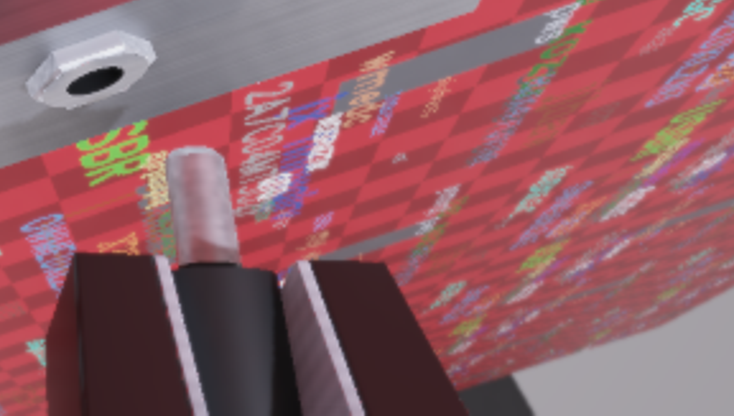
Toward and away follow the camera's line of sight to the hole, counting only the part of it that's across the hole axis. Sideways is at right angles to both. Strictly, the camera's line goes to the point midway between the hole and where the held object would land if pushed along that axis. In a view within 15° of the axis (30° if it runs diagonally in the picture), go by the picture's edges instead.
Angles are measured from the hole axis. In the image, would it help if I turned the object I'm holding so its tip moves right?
No
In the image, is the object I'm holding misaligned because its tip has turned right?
Yes
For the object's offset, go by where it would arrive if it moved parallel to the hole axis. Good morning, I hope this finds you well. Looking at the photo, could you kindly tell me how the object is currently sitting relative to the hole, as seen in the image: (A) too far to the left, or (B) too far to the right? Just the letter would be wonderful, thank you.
B
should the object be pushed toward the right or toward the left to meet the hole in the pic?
toward the left
